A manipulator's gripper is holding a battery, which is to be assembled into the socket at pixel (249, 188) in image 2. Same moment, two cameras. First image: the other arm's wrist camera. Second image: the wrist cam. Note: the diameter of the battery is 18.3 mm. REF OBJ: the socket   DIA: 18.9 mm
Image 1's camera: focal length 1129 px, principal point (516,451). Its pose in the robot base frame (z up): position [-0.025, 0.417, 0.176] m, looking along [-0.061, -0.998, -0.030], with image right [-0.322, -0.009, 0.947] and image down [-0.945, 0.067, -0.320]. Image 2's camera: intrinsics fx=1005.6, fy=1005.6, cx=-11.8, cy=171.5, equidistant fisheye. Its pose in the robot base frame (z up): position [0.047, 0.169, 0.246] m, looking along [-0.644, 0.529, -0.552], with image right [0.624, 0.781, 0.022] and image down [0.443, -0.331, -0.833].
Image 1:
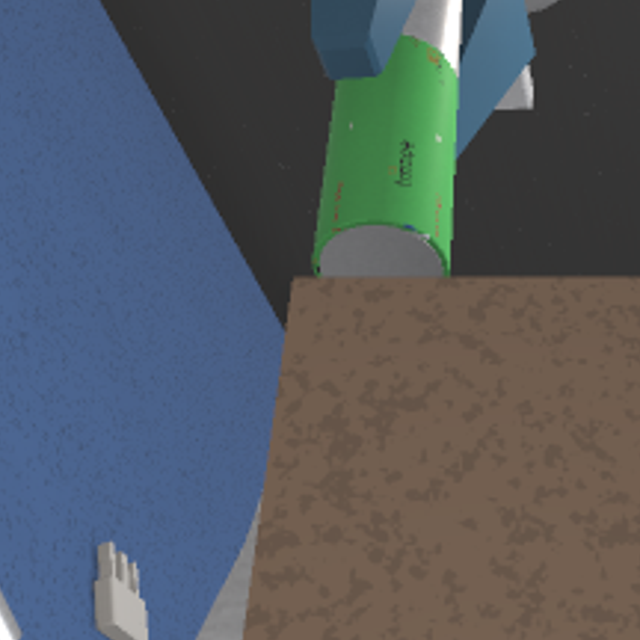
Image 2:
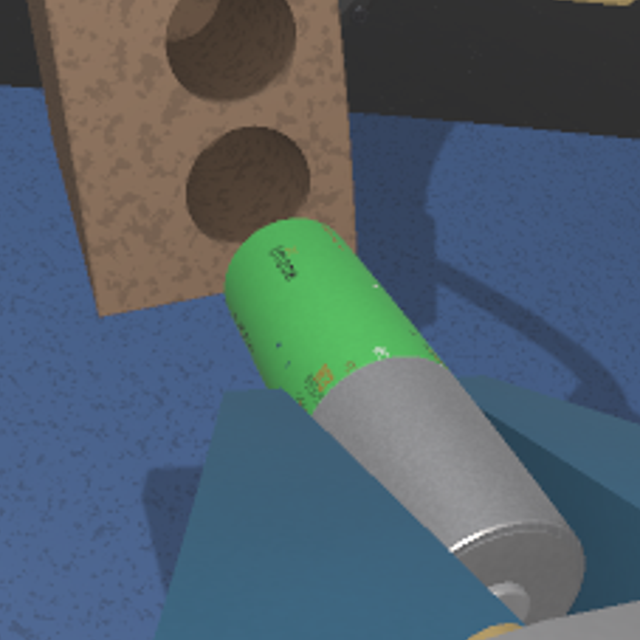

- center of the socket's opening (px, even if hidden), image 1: (440,360)
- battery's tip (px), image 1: (381,270)
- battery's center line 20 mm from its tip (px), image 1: (390,165)
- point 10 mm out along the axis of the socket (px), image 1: (442,300)
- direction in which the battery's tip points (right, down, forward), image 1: [0.00, 0.84, -0.55]
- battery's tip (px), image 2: (288,280)
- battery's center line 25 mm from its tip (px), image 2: (347,372)
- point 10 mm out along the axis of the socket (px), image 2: (268,213)
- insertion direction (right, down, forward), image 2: [-0.02, -0.32, 0.95]
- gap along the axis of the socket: 14.3 mm
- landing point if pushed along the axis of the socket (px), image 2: (261,239)
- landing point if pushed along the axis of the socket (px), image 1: (374,355)

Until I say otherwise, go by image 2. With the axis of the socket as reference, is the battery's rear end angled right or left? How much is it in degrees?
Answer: 1° left

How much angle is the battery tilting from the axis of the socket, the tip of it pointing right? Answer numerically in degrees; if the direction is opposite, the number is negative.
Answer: 1

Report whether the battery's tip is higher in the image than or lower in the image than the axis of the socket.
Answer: lower

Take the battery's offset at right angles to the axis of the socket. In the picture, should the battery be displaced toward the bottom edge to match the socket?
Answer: No
